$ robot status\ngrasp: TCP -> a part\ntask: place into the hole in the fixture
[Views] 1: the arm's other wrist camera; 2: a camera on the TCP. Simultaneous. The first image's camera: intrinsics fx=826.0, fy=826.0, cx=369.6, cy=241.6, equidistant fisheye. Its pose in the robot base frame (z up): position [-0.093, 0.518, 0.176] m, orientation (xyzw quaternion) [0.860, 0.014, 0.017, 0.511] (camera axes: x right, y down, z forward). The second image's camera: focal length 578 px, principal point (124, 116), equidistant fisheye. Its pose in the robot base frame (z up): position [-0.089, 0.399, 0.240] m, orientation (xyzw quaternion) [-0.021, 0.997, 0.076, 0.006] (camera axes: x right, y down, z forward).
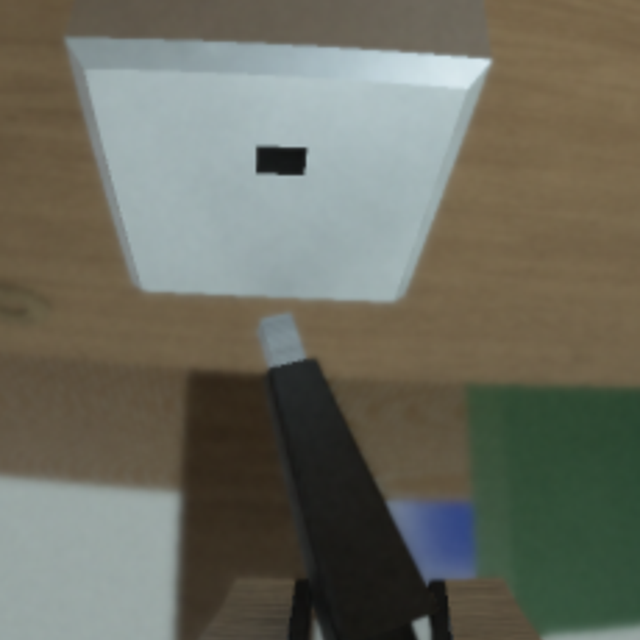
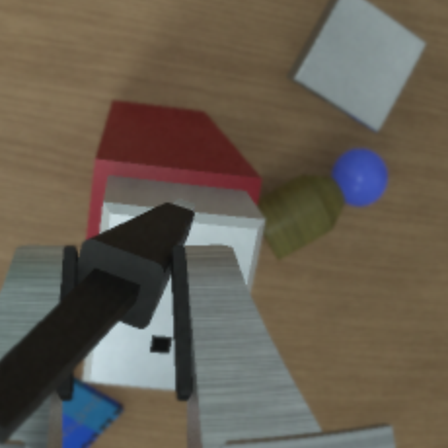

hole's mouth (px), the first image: (281, 161)
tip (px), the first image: (273, 321)
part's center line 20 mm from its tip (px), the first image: (329, 487)
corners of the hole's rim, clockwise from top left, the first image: (256, 145), (307, 148), (304, 175), (256, 173)
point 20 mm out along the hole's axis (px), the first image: (271, 393)
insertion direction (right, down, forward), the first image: [-0.01, -0.88, 0.48]
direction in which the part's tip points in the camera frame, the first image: [-0.33, -0.84, 0.42]
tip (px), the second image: (184, 210)
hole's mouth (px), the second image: (161, 344)
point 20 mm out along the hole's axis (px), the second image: (165, 402)
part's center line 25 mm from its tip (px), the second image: (143, 255)
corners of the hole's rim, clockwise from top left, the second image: (152, 335), (172, 337), (169, 354), (149, 352)
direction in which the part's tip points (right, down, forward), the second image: [0.33, -0.11, 0.94]
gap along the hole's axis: 0.18 cm
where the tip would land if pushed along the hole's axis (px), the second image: (183, 207)
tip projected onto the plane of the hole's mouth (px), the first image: (274, 307)
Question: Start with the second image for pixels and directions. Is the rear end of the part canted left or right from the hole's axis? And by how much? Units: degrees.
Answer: 18° left
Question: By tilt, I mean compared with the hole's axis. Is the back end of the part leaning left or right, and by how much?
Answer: Left, 18°
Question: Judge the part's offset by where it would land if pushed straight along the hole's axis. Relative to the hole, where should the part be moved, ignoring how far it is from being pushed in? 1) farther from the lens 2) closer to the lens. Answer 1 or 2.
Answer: 1
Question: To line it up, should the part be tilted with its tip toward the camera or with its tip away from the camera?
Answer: Tilt it 5° with its tip toward the camera.
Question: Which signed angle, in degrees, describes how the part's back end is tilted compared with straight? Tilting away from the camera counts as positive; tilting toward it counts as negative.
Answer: -5°
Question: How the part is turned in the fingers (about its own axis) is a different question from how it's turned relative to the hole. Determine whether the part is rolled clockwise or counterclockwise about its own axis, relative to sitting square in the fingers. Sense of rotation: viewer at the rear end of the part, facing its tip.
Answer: clockwise
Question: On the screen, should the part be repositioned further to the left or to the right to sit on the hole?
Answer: It should be repositioned further to the left.
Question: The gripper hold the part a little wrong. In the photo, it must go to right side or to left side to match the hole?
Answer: Left side
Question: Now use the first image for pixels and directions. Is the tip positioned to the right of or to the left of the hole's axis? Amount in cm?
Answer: 0.00 cm
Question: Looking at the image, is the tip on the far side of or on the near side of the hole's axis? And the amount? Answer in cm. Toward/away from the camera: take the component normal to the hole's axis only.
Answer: 2.99 cm to the far side
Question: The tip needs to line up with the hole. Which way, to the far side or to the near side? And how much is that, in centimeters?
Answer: 2.99 cm to the near side
